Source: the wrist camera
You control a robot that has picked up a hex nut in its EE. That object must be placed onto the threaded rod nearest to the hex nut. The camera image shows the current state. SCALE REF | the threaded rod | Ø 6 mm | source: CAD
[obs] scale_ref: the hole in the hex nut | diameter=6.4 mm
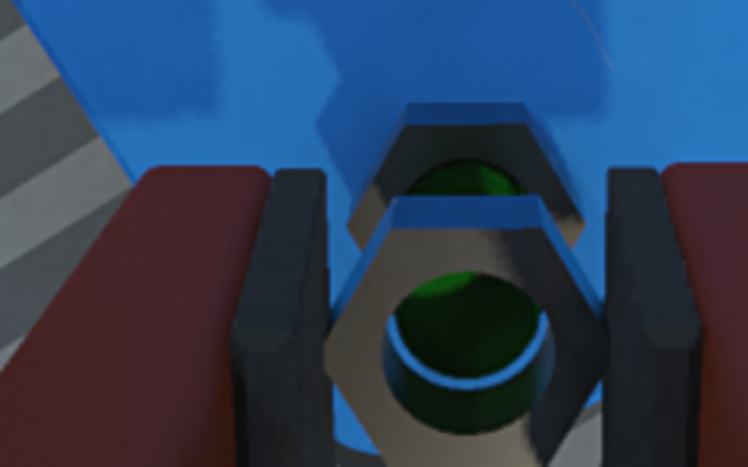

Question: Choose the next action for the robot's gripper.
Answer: It's lined up and straight, so push it straight on.
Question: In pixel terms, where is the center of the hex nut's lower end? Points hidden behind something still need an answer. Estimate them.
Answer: (467, 312)
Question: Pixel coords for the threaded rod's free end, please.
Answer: (467, 312)
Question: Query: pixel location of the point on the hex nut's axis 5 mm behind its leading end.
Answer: (468, 353)
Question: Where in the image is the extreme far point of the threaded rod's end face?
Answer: (467, 382)
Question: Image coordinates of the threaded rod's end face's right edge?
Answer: (540, 311)
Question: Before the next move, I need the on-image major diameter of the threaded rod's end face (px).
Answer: 147 px
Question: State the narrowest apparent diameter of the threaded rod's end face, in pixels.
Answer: 138 px
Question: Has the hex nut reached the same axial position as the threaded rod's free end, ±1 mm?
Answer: Yes
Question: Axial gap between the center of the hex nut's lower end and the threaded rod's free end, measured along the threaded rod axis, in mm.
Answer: 0 mm
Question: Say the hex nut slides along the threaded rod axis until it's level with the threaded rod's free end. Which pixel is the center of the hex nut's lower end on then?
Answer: (467, 310)
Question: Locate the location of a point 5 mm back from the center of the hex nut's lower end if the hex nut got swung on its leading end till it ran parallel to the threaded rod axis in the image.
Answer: (467, 353)
